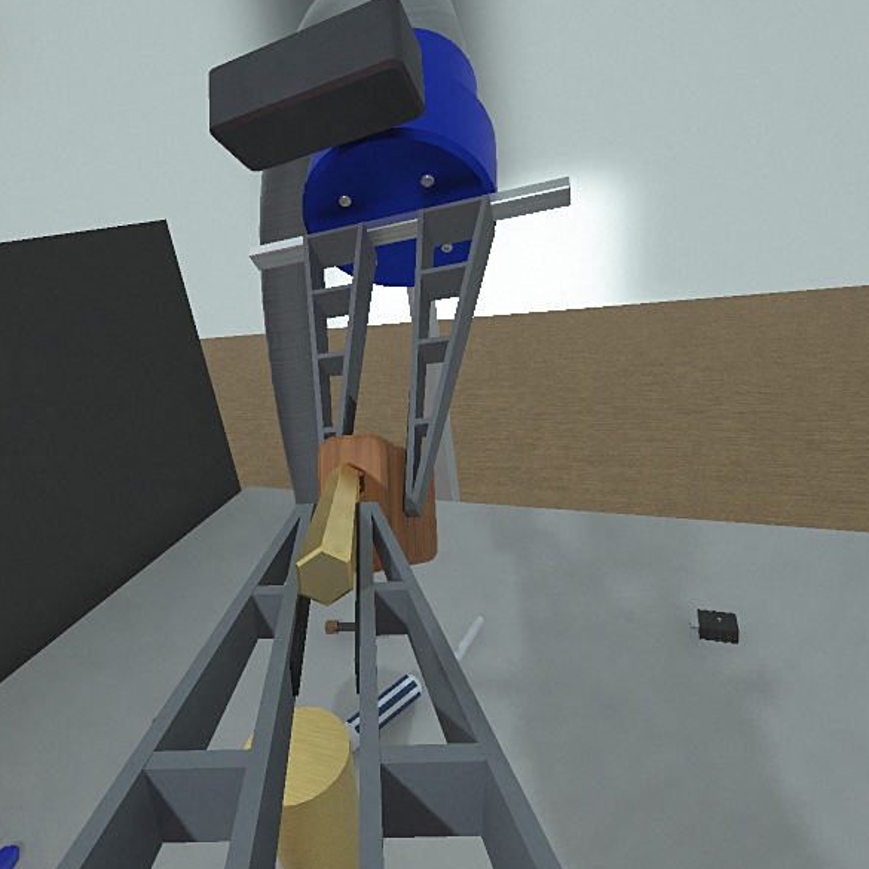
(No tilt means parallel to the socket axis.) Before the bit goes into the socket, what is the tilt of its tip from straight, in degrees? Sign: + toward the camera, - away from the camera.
-22.6°

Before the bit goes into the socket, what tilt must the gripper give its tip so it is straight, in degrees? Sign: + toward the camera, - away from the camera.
+22.6°

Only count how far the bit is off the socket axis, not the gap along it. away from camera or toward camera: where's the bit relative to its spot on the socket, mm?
toward camera, 2.1 mm

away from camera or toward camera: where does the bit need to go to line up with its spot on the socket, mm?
away from camera, 2.1 mm

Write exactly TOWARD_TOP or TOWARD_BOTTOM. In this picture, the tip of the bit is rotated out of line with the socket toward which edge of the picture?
TOWARD_TOP

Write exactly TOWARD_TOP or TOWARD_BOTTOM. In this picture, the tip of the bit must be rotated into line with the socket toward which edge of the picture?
TOWARD_BOTTOM
